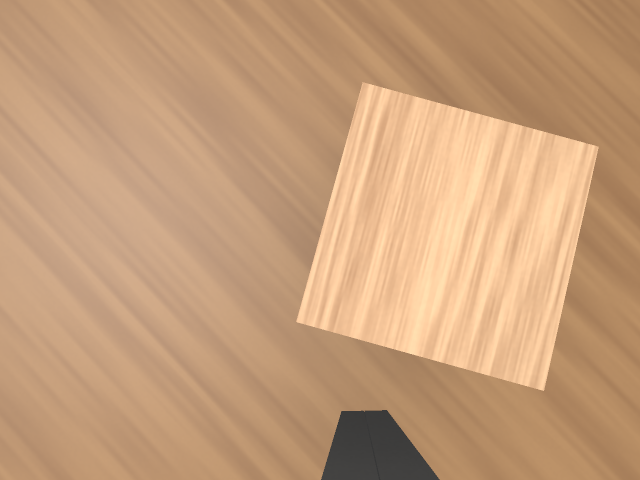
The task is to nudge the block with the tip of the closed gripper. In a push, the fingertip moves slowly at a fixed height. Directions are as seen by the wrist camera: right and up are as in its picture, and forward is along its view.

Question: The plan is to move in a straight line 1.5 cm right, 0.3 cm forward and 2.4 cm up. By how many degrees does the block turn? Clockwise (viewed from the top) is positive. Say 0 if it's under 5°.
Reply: -20

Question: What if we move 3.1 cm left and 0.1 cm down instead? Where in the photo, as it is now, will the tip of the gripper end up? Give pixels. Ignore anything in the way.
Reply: [207, 446]

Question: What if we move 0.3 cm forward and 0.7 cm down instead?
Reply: [359, 466]
